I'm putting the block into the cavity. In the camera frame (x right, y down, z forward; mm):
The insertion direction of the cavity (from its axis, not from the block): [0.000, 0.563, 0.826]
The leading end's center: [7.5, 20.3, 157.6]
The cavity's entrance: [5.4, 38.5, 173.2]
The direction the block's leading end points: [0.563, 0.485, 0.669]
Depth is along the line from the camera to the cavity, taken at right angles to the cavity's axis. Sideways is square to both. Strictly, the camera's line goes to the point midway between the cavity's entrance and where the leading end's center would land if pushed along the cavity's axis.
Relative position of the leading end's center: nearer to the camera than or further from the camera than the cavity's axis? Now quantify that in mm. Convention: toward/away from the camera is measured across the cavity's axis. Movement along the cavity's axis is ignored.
Further, 6 mm
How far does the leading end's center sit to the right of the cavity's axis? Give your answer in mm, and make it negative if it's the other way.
2
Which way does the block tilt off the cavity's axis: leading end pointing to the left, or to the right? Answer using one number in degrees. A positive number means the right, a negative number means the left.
34.3
